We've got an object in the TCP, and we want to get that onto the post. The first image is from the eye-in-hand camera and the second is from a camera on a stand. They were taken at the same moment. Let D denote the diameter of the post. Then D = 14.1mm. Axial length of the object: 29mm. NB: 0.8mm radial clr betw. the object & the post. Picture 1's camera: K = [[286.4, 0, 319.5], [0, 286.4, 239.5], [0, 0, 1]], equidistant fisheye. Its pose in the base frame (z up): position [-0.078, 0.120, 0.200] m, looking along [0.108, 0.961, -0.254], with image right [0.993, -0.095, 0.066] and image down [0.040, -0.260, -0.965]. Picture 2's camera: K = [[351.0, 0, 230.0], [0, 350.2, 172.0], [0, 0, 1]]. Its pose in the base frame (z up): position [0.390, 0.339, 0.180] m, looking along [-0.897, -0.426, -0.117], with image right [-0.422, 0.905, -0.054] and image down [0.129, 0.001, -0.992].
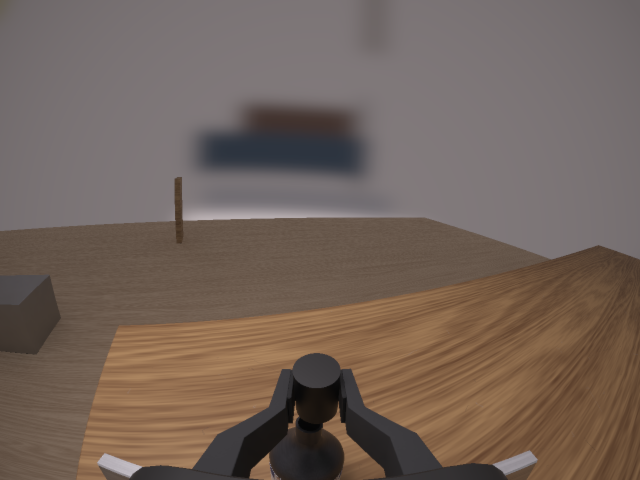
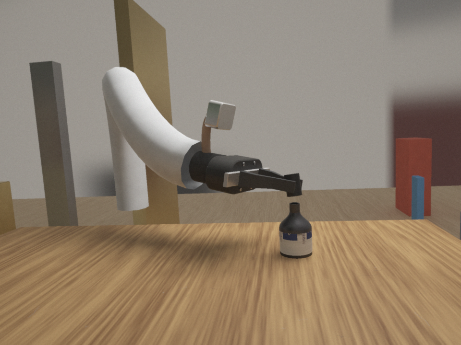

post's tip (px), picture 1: (309, 422)
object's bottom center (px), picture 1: (316, 407)
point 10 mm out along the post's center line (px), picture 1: (310, 410)
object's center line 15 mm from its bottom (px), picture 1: (316, 389)
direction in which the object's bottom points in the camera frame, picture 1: [0.00, 0.92, 0.39]
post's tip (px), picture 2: (294, 203)
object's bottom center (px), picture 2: (294, 195)
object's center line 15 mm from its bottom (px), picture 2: (292, 184)
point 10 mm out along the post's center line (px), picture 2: (294, 195)
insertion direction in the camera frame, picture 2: [0.05, 0.99, 0.12]
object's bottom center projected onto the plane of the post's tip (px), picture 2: (294, 203)
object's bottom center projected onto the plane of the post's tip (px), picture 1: (315, 420)
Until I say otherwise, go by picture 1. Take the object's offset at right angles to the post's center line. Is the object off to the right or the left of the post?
It's off to the right.
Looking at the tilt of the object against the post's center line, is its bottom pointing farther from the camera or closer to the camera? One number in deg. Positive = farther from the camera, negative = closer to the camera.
+8
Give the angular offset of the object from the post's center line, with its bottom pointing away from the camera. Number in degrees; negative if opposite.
+8
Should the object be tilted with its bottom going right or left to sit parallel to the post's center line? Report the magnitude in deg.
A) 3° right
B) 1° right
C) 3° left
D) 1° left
C
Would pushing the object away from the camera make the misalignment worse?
Yes
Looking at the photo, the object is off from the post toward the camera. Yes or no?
No
